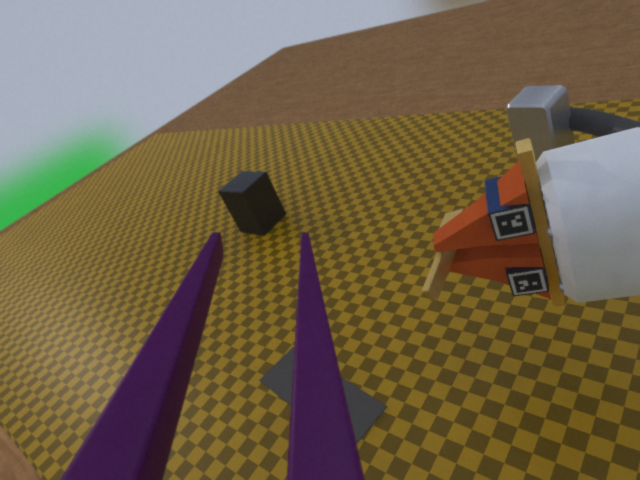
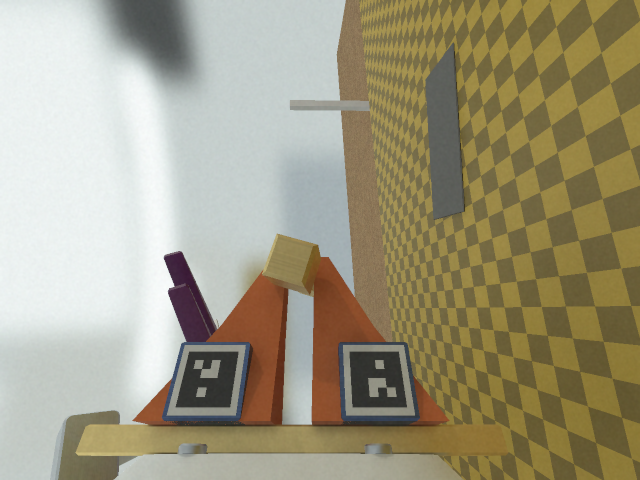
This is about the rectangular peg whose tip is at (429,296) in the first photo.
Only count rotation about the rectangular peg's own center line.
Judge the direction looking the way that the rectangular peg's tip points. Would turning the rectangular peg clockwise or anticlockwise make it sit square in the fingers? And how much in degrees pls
anticlockwise, 17°
